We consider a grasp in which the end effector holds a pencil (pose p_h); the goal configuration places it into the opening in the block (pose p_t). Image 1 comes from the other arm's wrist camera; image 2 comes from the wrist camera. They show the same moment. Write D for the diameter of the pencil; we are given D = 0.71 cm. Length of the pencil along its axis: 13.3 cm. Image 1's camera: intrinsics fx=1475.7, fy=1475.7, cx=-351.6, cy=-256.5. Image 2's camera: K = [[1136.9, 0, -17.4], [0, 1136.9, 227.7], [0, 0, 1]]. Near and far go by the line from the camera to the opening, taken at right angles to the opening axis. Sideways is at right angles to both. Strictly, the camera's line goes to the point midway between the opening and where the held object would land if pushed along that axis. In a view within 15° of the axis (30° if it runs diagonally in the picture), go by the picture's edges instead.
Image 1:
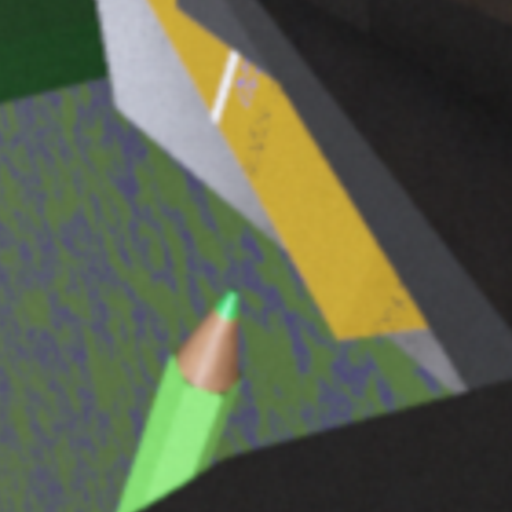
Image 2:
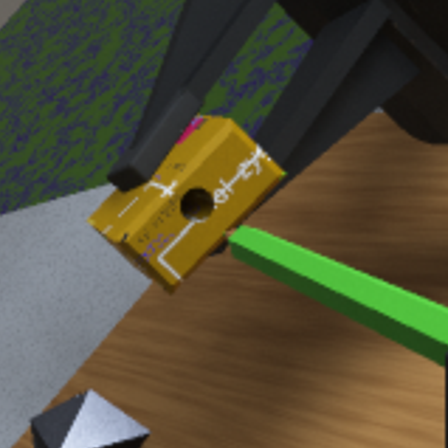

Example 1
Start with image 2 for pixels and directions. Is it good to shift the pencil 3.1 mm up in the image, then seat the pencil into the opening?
Yes. It's already straight, so go ahead.
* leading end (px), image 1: (234,291)
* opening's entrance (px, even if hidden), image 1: (304,143)
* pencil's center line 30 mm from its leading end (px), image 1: (174,453)
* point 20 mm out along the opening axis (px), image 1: (252,283)
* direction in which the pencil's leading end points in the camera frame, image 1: [-0.01, -0.81, -0.58]
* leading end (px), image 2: (225,233)
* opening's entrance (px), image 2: (197,205)
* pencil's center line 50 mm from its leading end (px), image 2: (320,278)
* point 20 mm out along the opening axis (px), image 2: (223,216)
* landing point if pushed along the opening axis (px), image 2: (190,217)
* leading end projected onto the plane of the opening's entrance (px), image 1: (297,115)
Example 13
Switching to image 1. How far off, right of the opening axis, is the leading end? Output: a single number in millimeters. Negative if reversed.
-1.2
